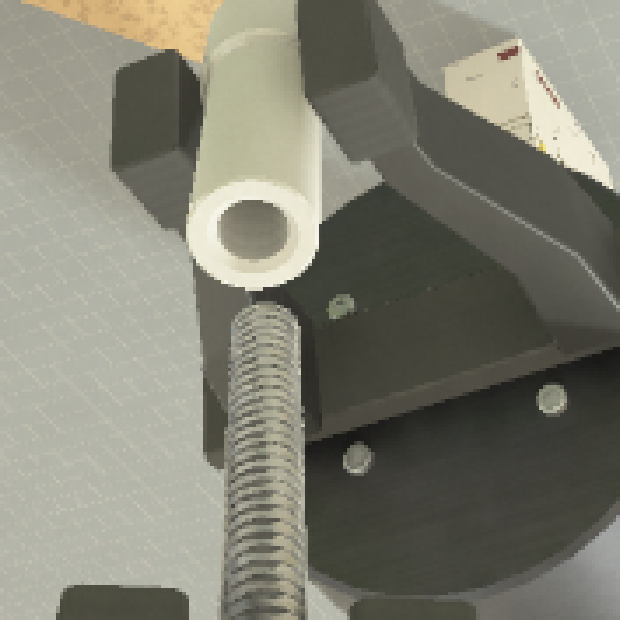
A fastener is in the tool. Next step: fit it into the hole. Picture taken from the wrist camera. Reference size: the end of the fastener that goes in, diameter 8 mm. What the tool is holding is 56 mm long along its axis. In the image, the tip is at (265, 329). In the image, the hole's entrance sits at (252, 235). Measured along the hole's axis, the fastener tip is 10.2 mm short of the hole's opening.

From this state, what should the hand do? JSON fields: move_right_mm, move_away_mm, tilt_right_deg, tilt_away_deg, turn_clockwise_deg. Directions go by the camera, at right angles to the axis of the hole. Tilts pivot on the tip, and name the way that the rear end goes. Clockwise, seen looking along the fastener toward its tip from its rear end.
{"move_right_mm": -2.3, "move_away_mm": -5.5, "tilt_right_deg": -2, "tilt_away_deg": 1, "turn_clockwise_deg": 0}
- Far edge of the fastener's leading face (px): (263, 356)
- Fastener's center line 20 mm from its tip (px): (264, 453)
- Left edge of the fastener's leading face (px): (231, 327)
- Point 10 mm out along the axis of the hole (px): (248, 286)
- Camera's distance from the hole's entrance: 17.1 cm
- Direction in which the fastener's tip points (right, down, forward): [-0.03, -0.39, 0.92]
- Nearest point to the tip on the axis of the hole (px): (247, 287)
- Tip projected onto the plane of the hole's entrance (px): (268, 275)
